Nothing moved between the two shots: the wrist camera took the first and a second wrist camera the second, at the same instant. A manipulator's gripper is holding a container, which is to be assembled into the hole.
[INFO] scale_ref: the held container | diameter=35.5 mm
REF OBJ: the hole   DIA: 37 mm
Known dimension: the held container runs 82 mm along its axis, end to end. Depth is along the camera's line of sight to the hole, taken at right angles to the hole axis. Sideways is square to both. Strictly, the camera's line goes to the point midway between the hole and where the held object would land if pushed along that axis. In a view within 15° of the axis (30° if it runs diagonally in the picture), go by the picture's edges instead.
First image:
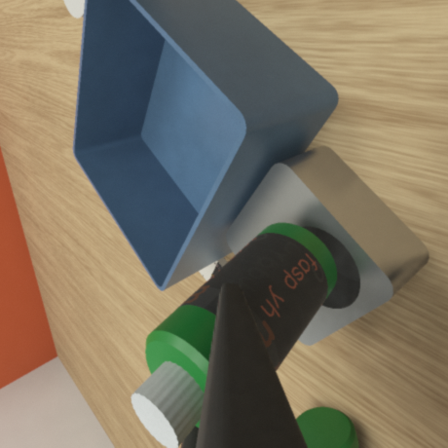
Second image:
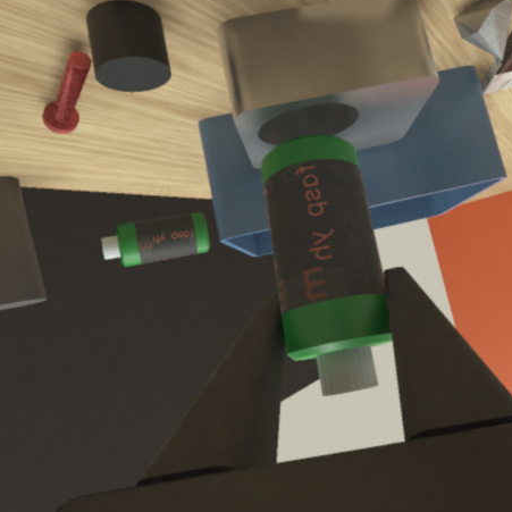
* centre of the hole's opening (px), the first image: (319, 267)
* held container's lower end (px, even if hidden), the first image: (296, 258)
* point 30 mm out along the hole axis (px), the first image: (272, 301)
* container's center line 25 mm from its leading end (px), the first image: (265, 294)
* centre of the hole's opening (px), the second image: (309, 126)
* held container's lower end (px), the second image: (308, 156)
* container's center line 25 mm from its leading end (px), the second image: (319, 219)
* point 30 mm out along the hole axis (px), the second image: (327, 207)
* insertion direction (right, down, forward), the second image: [-0.22, -0.96, 0.15]
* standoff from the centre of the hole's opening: 8.6 mm
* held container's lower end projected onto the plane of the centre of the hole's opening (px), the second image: (303, 134)
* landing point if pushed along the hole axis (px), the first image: (309, 250)

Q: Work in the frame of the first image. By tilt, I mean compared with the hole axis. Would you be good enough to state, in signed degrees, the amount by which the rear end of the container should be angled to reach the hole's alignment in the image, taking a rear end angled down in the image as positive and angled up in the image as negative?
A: -10.4°

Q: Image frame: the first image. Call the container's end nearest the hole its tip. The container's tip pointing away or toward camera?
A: away

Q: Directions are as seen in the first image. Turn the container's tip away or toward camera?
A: toward

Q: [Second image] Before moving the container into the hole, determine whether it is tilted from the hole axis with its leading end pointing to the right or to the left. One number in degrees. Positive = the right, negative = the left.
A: 2.2

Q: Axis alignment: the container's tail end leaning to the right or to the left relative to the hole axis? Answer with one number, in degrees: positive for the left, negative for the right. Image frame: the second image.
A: 2.2
